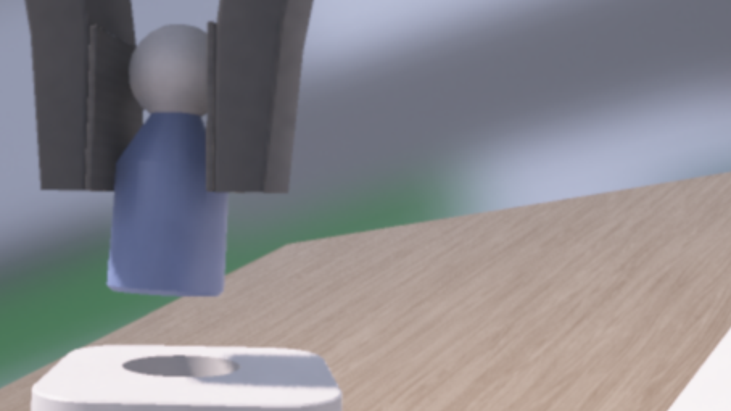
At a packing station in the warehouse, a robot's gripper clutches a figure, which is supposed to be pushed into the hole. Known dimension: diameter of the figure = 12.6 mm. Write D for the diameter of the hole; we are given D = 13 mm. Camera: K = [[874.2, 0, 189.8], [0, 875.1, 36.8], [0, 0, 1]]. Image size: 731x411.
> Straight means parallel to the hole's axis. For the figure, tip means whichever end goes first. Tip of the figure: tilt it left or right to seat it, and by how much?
Right by 3°

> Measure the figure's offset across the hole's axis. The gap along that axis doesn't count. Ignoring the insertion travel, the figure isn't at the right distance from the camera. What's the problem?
It's too close to the camera.

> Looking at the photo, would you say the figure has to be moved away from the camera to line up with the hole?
Yes

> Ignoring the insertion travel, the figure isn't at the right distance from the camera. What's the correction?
Move it farther from the camera.

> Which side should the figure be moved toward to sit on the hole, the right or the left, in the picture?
right

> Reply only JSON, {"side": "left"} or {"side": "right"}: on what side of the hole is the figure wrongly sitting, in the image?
{"side": "left"}

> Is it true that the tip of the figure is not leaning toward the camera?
No
